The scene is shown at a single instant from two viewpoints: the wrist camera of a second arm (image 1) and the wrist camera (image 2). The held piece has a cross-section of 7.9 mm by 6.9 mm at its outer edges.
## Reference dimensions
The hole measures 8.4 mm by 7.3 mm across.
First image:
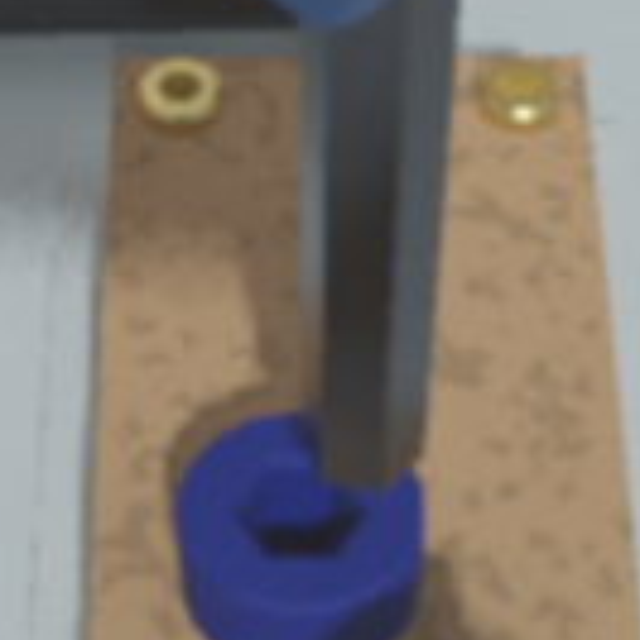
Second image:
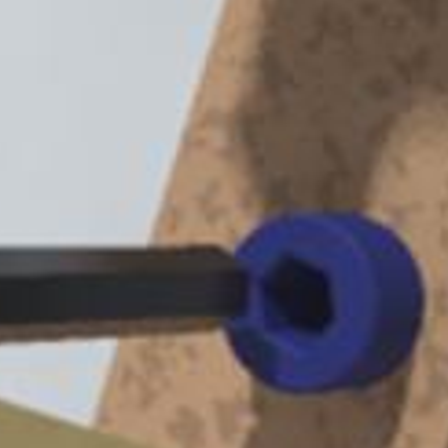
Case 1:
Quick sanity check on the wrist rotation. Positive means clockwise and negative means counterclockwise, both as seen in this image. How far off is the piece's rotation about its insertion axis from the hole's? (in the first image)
13°
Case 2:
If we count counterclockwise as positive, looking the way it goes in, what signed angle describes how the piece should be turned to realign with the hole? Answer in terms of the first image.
13°
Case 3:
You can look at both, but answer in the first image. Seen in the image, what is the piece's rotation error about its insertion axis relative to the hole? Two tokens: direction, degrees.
clockwise 13
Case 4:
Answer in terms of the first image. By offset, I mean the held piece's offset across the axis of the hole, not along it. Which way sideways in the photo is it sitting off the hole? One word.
right
